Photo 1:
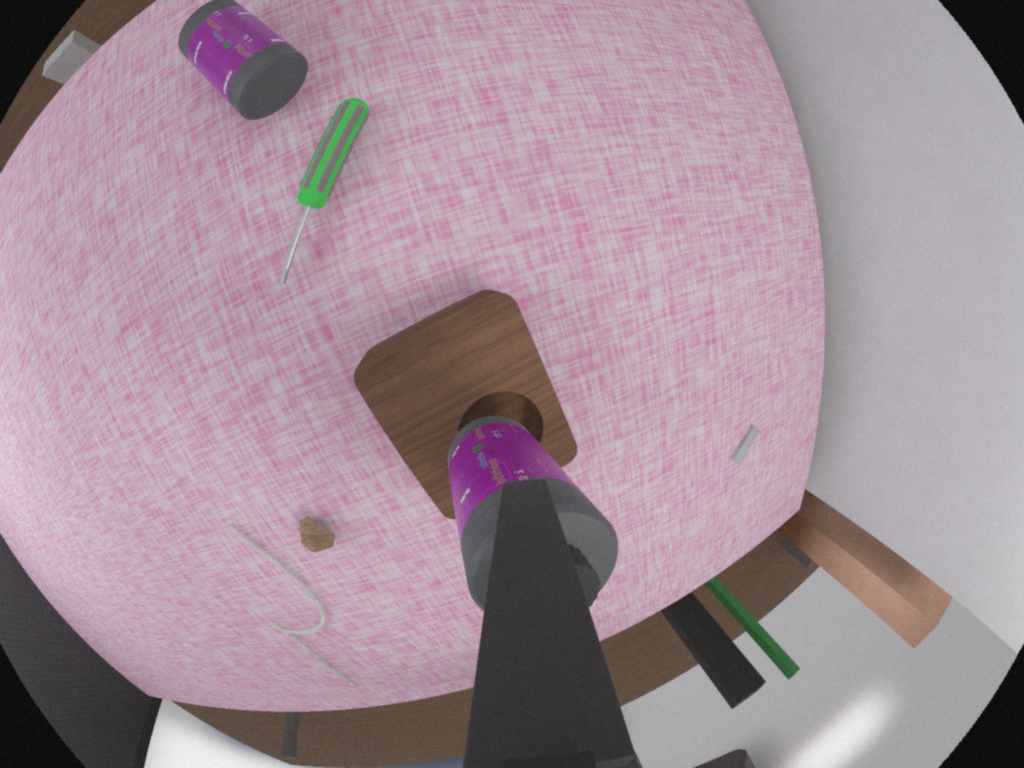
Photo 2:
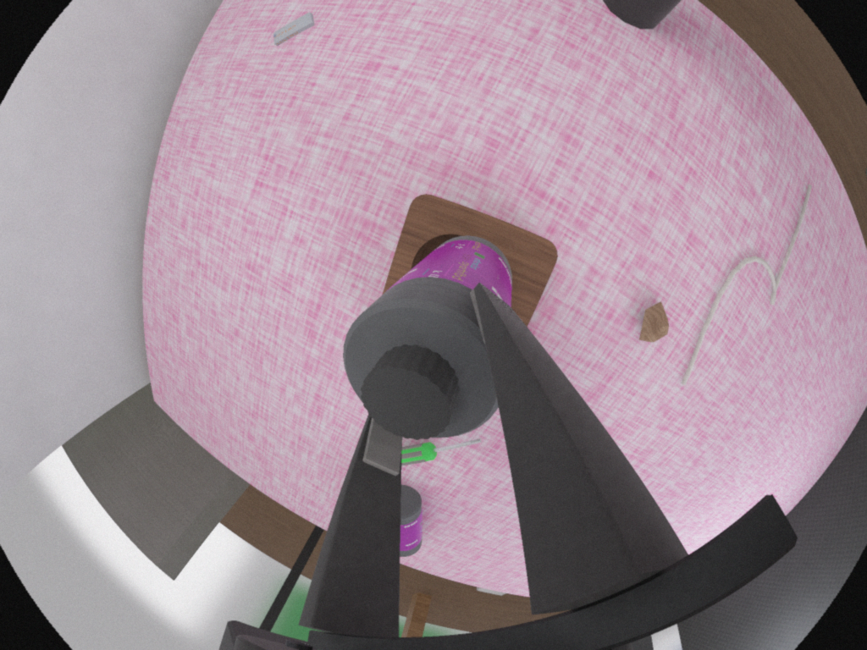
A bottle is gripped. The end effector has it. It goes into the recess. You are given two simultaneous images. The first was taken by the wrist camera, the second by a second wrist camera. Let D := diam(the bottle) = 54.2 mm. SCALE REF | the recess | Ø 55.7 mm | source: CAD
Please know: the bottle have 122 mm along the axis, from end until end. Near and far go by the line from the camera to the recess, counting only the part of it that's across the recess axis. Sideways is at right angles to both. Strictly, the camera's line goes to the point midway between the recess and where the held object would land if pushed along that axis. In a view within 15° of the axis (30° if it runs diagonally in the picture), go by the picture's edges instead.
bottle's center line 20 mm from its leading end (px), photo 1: (498, 471)
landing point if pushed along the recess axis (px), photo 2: (470, 274)
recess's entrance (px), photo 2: (450, 274)
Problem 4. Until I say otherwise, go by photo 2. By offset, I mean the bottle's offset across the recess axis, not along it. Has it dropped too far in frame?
No
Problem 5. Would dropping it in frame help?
Yes
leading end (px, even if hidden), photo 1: (492, 457)
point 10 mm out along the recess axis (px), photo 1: (505, 440)
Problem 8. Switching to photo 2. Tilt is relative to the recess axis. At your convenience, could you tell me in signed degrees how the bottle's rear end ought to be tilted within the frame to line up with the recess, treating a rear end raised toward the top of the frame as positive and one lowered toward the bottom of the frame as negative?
+6.4°
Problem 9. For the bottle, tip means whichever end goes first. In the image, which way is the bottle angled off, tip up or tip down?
Tip up
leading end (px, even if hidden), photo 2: (468, 277)
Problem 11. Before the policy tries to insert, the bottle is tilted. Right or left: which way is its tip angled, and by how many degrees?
Right, 4.5 degrees
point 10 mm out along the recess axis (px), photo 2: (448, 277)
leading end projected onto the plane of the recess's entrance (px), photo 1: (488, 448)
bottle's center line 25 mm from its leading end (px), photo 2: (462, 290)
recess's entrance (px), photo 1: (501, 433)
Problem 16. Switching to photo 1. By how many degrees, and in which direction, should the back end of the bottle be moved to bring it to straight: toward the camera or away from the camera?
7.6°, away from the camera
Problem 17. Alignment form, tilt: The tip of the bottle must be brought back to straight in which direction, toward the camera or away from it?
The tip must be brought back 7.6° toward the camera.
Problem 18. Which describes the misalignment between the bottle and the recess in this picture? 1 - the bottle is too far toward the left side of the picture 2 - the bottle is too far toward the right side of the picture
1
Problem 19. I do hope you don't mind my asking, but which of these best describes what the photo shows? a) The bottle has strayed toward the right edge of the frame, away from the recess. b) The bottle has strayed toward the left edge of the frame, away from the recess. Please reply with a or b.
b
